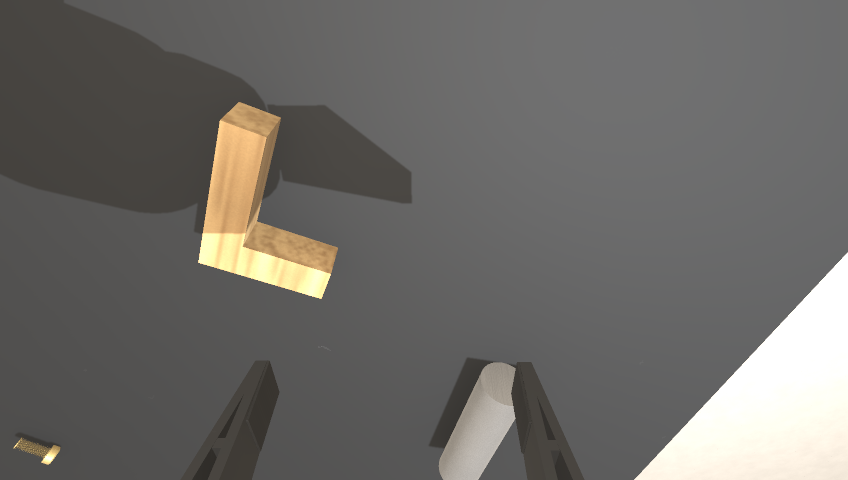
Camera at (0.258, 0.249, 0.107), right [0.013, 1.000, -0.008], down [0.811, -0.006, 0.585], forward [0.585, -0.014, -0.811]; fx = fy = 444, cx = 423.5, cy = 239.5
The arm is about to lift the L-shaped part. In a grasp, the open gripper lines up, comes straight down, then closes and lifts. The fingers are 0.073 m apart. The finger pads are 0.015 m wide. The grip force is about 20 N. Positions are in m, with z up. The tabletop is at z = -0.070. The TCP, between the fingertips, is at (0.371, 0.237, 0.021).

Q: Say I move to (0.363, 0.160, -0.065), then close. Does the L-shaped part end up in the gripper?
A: Yes.

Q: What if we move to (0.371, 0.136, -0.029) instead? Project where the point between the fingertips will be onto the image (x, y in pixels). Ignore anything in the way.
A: (149, 273)

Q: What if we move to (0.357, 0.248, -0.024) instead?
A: (428, 250)

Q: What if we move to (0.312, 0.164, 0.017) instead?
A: (75, 206)

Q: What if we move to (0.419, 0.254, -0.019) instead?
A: (442, 367)

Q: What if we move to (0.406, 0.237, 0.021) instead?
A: (399, 440)
